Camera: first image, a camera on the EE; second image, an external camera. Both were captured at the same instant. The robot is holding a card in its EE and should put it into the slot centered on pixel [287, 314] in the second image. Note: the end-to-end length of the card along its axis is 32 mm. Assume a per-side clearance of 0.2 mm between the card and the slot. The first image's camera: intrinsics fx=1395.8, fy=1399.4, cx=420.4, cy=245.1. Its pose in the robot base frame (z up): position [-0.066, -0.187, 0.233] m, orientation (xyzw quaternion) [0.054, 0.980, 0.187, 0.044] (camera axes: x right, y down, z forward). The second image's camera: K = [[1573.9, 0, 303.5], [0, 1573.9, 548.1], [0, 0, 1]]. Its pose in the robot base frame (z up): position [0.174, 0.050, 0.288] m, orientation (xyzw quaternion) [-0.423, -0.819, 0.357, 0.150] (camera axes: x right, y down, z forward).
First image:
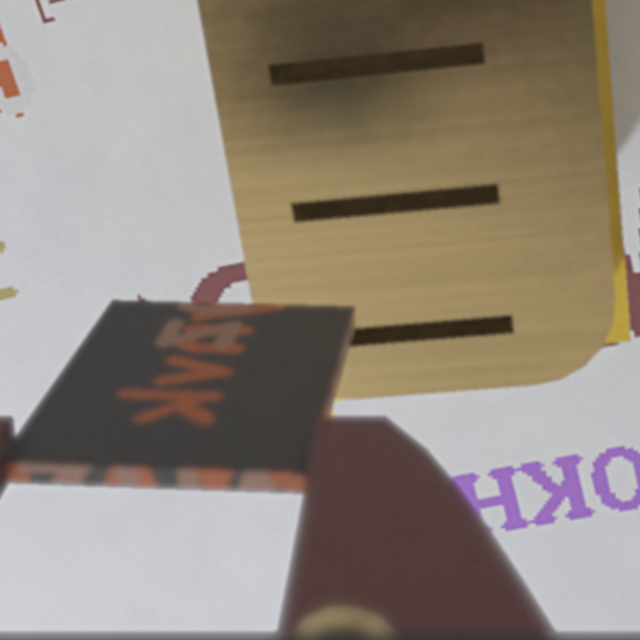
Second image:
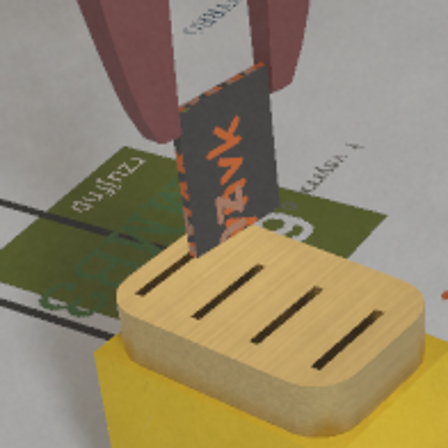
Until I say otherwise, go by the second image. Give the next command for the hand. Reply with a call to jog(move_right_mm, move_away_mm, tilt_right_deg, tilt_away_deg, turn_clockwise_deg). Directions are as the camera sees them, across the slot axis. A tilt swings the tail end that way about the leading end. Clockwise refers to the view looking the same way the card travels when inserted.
jog(9.3, 9.8, 1, -1, -7)
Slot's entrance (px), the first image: x=394, y=203
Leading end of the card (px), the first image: x=233, y=311
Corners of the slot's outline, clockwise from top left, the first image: x=290, y=202, x=498, y=183, x=500, y=203, x=293, y=223
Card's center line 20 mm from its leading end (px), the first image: x=187, y=405
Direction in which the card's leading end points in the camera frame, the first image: [0.07, -0.35, 0.93]
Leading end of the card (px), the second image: x=236, y=231
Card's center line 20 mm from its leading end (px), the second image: x=225, y=143
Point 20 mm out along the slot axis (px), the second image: x=281, y=238
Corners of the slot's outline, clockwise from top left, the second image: x=248, y=341, x=315, y=285, x=324, y=289, x=257, y=344
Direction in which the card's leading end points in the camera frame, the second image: [0.07, 0.72, 0.69]
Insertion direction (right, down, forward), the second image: [0.06, 0.71, 0.70]
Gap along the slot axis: 2.9 cm
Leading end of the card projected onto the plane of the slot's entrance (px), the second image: x=247, y=345
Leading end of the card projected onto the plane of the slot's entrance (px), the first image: x=280, y=209
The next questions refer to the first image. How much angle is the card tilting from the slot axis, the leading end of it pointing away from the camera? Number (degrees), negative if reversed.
1
